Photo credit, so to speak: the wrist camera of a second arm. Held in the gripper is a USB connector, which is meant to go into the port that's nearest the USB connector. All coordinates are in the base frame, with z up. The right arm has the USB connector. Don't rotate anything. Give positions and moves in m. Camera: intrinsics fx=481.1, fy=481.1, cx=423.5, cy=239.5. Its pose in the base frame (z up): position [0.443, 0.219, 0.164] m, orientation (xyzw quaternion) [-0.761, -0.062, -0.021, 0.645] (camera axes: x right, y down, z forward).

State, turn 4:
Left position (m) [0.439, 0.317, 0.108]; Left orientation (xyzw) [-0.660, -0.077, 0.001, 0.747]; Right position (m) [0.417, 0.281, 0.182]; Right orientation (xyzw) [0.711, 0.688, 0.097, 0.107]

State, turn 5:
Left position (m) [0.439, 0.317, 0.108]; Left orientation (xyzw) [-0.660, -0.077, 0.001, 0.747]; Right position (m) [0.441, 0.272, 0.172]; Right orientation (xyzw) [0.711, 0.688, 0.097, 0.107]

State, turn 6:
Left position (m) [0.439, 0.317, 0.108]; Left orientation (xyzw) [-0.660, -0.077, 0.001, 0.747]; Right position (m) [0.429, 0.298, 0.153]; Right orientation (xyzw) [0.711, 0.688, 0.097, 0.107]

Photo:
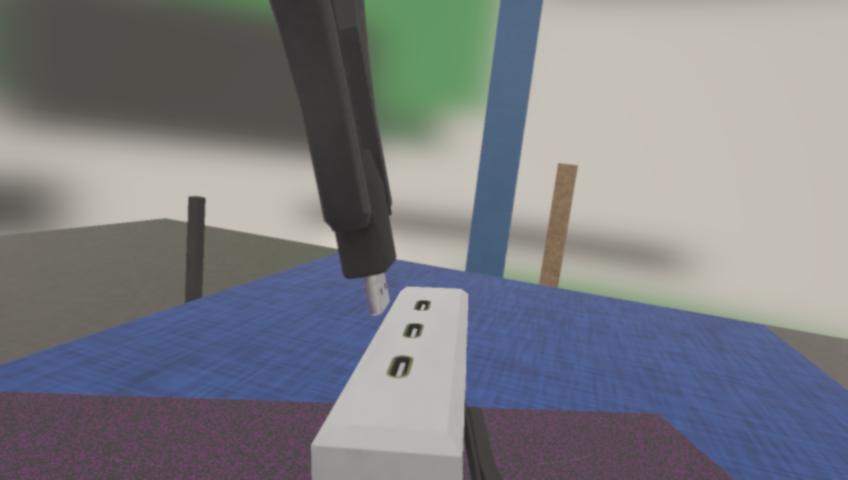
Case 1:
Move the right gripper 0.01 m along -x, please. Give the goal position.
[0.419, 0.298, 0.153]

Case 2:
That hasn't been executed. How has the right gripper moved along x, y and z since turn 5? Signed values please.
[-0.012, 0.026, -0.019]
